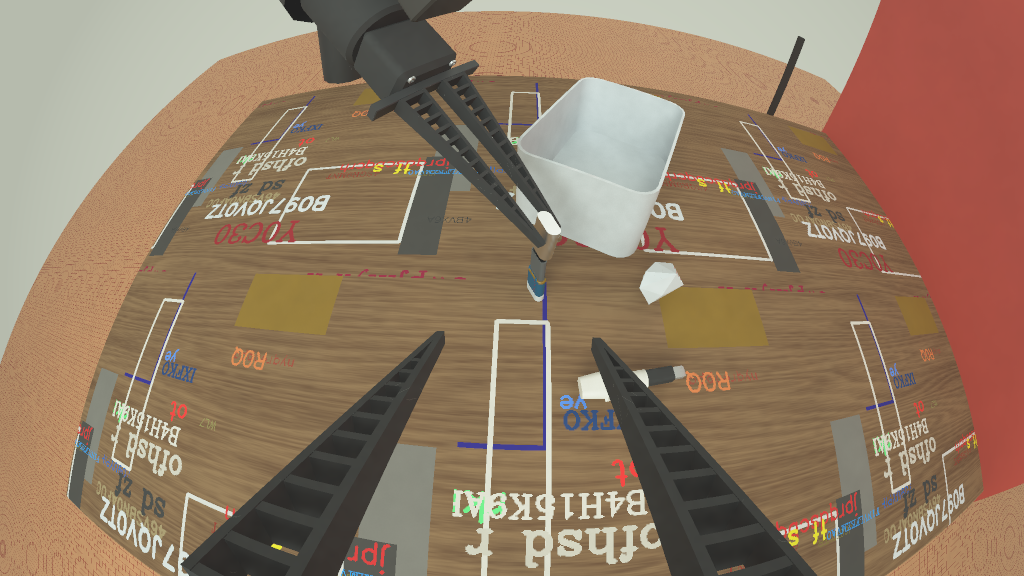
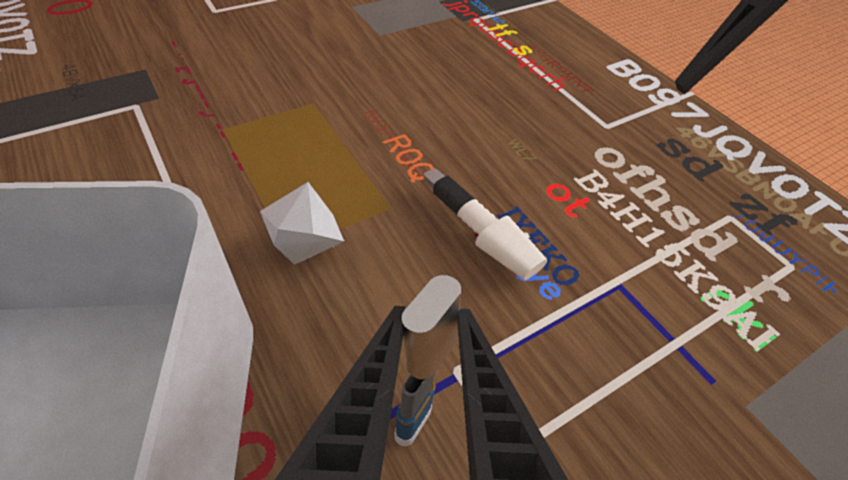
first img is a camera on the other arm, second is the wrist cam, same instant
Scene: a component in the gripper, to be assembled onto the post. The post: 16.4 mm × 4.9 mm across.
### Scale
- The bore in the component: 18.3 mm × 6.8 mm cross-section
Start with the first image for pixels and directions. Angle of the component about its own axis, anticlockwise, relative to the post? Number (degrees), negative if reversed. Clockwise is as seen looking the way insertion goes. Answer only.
-3
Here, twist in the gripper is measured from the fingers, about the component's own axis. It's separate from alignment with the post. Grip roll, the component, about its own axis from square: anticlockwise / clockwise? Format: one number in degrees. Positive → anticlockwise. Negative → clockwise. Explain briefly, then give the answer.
Across its bottom, its midline runs from (534, 250) to (547, 247)
Square in the fingers, that would run from (537, 252) to (544, 244)
So it's rolled about 32° clockwise
Answer: -32
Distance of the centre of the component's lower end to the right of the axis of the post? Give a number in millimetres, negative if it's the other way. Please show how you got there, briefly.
Bottom at (541, 248), post at (539, 254)
Gap along the axis ≈ 11.2 mm
Pushed straight on, it lands at (539, 259)
Its miss has a component of 1.2 px to the right
Scale that way ≈ 1.47 px/mm
Offset = 1.2 / 1.47 = 0.8 mm
Answer: 0.8
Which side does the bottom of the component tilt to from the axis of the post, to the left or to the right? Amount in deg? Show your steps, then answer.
Bottom at (541, 248)
20 mm back along its center line: (547, 227)
If it were straight, that would be at (543, 227)
The difference has a component of 4.0 px to the right
At about 1.63 px/mm, that's 4.0 / 1.63 = 2.5 mm
Its rear end leans asin(2.5 / 20) = 7° that way, so its bottom points to the left
Answer: 7° left
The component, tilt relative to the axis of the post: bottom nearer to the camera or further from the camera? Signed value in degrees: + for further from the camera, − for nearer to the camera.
-2
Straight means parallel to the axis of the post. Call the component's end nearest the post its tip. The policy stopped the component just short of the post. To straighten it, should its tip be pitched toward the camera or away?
Its tip should be pitched away from the camera.
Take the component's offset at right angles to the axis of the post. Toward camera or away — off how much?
3.9 mm toward the camera.
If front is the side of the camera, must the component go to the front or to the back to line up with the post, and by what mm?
To the back, 3.9 mm.
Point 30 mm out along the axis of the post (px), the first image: (542, 224)
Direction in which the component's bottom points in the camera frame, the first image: [-0.14, 0.57, 0.81]
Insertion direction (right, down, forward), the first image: [-0.01, 0.56, 0.83]
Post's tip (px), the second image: (420, 373)
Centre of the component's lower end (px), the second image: (432, 350)
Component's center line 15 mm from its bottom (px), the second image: (432, 322)
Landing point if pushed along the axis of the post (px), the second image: (430, 366)
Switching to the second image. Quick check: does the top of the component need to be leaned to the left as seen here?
No.
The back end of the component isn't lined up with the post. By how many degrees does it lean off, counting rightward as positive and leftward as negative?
-6°
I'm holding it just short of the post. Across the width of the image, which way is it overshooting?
To the right.
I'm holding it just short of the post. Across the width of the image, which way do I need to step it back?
To the left.
